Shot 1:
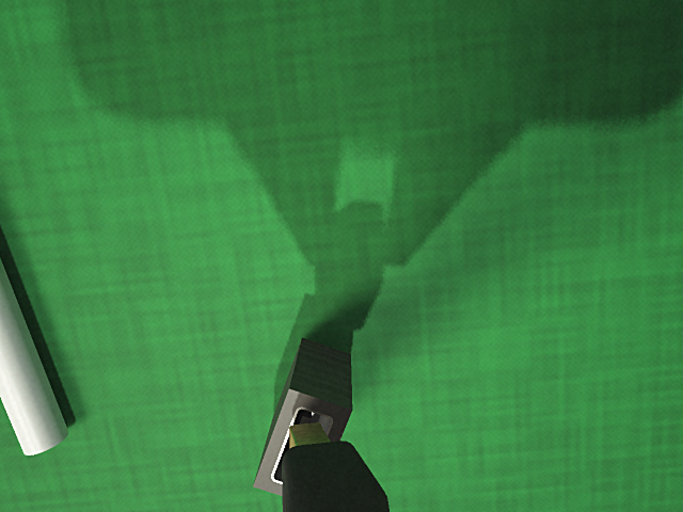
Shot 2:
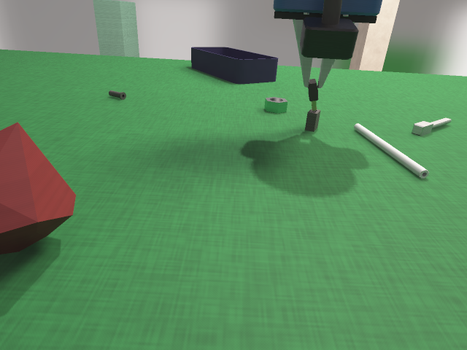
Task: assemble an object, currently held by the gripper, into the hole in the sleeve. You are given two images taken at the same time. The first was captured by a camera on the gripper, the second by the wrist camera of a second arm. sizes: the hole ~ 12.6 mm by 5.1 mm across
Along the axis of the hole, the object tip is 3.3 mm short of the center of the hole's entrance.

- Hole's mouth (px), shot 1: [301, 449]
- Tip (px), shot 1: [305, 465]
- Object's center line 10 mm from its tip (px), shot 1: [317, 499]
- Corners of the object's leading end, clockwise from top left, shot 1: [289, 424], [320, 421], [322, 506], [290, 511]
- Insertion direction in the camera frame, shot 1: [0.01, -0.20, 0.98]
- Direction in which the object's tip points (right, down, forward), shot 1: [-0.22, 0.05, 0.97]
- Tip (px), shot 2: [313, 107]
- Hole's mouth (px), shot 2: [314, 111]
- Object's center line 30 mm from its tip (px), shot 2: [312, 81]
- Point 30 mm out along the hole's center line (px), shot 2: [319, 82]
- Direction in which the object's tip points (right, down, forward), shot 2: [0.21, 0.76, 0.62]
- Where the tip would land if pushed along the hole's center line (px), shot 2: [313, 110]
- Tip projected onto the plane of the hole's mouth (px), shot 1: [307, 451]
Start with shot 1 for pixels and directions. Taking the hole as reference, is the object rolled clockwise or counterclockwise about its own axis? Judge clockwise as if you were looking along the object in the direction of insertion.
Counterclockwise
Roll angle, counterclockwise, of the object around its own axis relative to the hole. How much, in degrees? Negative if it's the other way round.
20
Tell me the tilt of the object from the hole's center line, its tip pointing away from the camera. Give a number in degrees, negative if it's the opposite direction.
16
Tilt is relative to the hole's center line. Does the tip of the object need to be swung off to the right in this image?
Yes.
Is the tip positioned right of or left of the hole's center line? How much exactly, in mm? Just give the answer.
Right, 0.9 mm
